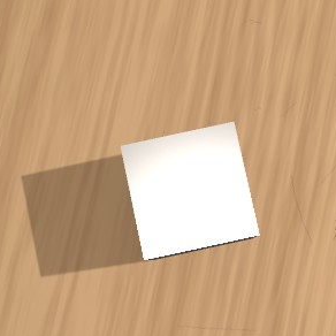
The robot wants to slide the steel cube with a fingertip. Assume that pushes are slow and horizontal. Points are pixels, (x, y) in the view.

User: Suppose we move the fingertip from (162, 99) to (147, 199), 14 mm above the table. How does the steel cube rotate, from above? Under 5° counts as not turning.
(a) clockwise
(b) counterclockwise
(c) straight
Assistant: b

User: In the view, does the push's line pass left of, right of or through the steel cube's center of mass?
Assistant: Left of it

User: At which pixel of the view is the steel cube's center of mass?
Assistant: (191, 195)
